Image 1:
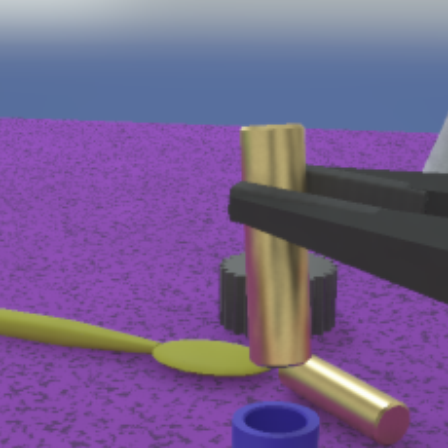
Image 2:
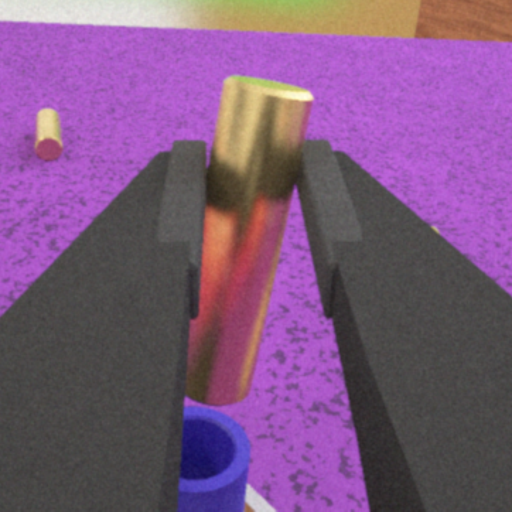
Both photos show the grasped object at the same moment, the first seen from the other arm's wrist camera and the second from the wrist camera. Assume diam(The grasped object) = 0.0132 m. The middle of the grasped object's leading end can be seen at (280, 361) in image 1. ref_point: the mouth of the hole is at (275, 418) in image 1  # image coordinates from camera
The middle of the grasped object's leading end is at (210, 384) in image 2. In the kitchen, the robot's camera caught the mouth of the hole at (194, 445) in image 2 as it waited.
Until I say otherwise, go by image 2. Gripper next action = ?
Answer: Tilt the grasped object's top 6° to the left and 7° nearer to the camera, pivoting on its bottom. Shift the grasped object 2 mm to the left. Then guide it straight in.
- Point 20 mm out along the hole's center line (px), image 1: (278, 331)
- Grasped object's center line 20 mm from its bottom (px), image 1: (277, 268)
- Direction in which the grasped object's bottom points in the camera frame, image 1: [0.05, 0.97, 0.24]
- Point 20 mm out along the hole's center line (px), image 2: (202, 344)
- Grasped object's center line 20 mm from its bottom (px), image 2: (232, 269)
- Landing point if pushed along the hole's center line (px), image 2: (204, 446)
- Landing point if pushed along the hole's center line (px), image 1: (279, 415)
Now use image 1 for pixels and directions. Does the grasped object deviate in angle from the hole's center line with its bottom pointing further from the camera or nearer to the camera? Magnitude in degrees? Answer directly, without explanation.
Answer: Nearer, 8°
